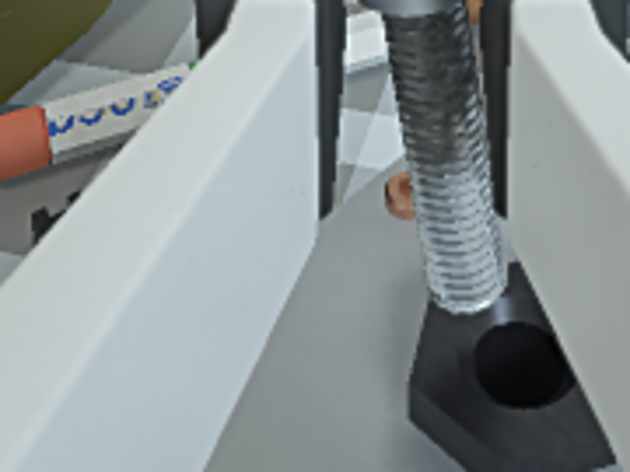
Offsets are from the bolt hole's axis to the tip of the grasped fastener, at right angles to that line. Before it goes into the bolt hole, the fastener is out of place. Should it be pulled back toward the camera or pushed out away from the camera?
Pulled back
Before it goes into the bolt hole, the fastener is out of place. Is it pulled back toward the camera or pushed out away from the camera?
Pushed out
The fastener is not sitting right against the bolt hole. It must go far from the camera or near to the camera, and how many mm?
Near to the camera, by 0.9 mm.
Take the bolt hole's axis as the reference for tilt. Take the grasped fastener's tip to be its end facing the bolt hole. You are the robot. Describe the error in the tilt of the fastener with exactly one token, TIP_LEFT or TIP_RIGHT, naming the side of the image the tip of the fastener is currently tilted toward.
TIP_RIGHT
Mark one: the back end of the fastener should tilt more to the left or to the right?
right
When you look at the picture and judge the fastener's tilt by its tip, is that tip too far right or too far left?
The tip is too far right.
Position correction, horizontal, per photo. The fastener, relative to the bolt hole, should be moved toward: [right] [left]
Right
